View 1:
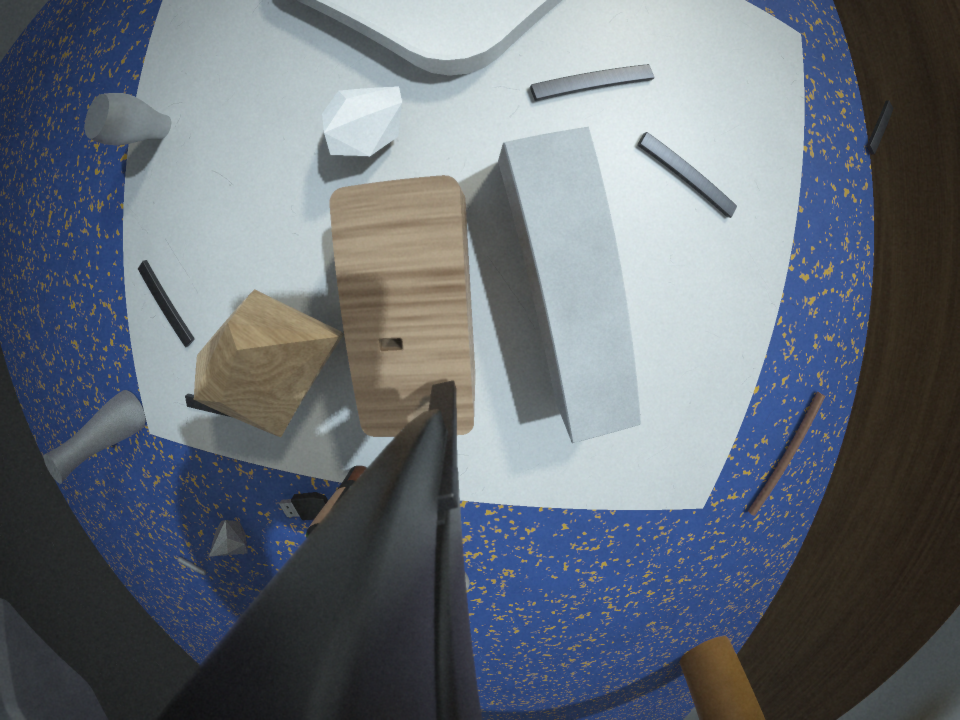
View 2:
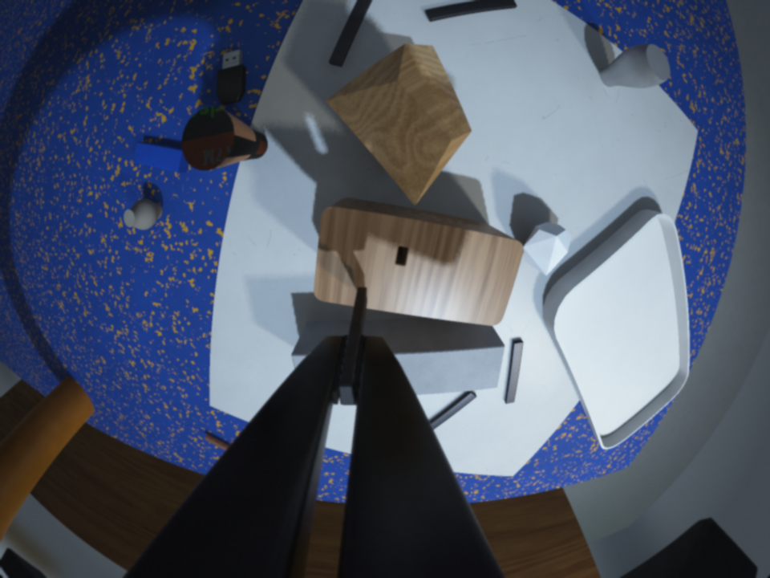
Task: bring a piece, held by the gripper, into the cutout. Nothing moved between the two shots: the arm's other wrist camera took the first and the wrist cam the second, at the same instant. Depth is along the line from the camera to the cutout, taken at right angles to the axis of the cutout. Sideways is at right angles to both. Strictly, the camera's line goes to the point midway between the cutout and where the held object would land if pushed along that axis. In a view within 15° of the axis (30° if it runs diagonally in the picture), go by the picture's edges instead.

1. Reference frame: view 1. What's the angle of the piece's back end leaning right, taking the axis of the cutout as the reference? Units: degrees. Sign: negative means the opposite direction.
3
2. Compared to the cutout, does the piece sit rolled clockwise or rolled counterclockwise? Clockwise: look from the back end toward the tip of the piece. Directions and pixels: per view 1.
Counterclockwise
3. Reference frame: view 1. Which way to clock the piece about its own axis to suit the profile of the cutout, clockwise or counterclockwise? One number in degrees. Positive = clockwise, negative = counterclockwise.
10
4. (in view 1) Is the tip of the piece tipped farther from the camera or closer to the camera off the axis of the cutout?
Farther
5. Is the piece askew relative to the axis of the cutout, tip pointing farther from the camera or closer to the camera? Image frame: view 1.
Farther
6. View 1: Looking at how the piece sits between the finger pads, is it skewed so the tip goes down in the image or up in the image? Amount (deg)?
0°
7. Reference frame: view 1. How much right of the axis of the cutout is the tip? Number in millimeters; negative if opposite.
23.5
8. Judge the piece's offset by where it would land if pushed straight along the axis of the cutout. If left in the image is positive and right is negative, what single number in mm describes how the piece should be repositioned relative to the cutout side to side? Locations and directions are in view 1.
+23.5 mm
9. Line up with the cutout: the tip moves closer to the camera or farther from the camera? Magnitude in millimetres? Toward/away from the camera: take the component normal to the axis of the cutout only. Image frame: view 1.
Closer, 4.1 mm
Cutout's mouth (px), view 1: (390,345)
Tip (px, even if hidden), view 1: (444,387)
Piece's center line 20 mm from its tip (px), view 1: (442,413)
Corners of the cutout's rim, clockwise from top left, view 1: (378,339), (401,338), (402,350), (380,351)
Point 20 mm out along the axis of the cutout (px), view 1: (376,364)
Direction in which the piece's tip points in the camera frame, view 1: [-0.06, -0.33, 0.94]
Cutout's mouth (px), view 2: (401,255)
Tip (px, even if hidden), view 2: (362,294)
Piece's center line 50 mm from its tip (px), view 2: (350,367)
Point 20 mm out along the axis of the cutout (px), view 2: (404,269)
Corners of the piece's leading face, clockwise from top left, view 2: (358,287), (365,287), (366,302), (359,302)
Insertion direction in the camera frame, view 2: [0.00, -0.34, 0.94]
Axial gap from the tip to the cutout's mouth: 6.3 mm
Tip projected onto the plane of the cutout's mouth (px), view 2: (363,289)
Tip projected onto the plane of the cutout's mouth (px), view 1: (445,380)
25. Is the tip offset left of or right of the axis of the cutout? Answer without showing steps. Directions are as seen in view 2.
Left
